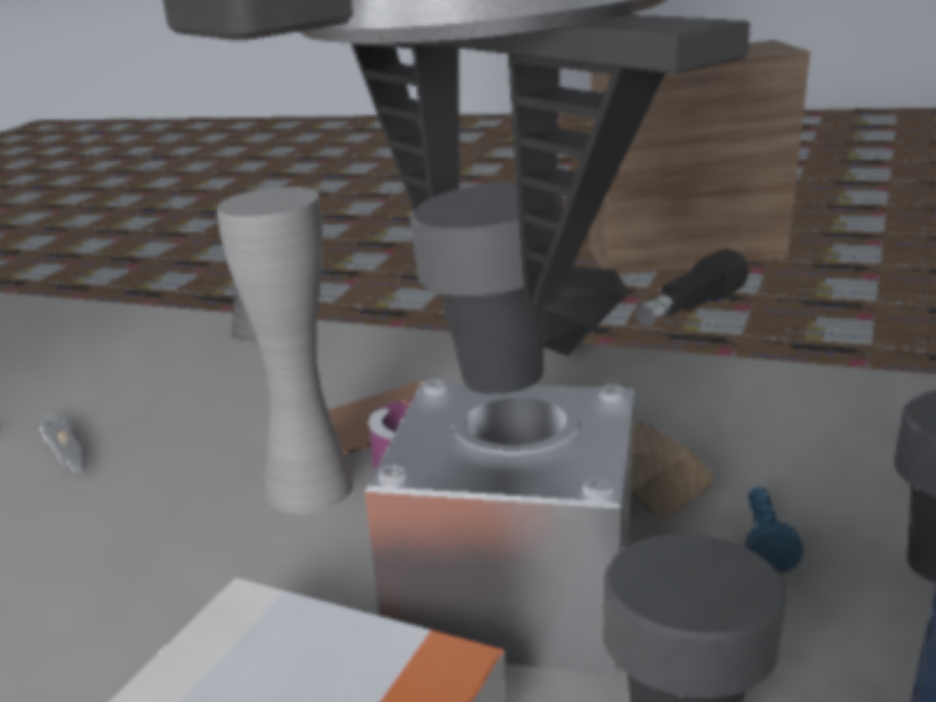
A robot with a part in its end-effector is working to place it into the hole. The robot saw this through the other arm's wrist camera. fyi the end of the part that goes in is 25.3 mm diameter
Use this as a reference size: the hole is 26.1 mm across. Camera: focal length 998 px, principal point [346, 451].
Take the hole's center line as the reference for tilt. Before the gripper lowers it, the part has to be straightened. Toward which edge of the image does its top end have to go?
Right

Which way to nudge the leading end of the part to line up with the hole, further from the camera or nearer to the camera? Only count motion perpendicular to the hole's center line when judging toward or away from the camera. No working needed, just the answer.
Nearer

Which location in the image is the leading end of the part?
[502, 375]

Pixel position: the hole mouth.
[515, 420]

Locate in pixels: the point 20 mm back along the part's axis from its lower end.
[495, 303]

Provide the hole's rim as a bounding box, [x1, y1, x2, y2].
[464, 397, 566, 444]

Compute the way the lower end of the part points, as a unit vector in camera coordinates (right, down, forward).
[0.17, 0.86, 0.49]

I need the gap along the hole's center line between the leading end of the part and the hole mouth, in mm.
11.9

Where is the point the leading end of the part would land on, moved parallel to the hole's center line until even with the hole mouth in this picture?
[504, 416]
